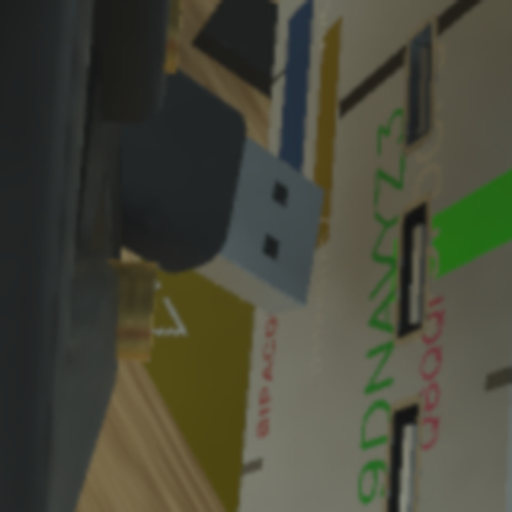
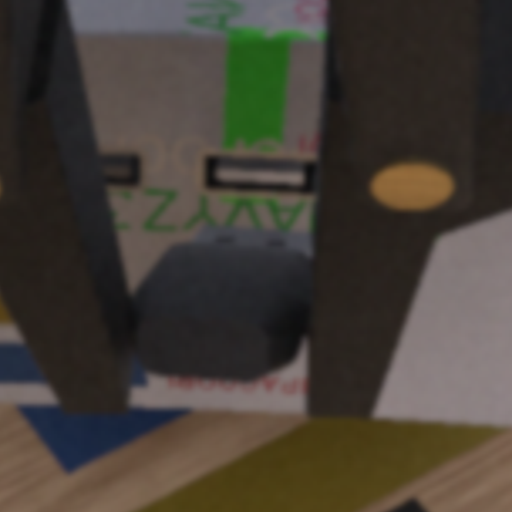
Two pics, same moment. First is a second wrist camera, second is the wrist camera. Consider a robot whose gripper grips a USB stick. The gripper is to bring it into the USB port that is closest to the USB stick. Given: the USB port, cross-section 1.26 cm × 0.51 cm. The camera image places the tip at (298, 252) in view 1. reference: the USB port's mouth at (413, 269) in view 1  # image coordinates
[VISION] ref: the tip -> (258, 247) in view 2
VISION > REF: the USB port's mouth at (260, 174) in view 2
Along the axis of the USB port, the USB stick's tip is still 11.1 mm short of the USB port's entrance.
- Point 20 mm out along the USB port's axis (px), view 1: (211, 226)
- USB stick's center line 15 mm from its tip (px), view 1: (182, 177)
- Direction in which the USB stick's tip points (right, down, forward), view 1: [0.68, 0.31, 0.66]
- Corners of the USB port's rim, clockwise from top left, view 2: (204, 154), (319, 160), (315, 195), (203, 189)
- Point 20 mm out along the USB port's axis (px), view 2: (253, 296)
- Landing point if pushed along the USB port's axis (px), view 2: (262, 183)
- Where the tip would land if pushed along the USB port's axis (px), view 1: (406, 276)
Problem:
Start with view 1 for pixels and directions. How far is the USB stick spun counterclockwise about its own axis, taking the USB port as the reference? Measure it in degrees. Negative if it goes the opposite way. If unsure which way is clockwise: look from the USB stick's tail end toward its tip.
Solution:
3
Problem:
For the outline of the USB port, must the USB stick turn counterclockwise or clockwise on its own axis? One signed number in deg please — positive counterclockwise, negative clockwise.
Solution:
-3
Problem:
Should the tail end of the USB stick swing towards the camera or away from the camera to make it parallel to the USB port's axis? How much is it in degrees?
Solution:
21° away
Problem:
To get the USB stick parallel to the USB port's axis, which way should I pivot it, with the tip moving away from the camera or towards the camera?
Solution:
Towards
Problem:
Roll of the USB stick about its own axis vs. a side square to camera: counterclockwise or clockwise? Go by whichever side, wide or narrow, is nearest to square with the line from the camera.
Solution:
Counterclockwise
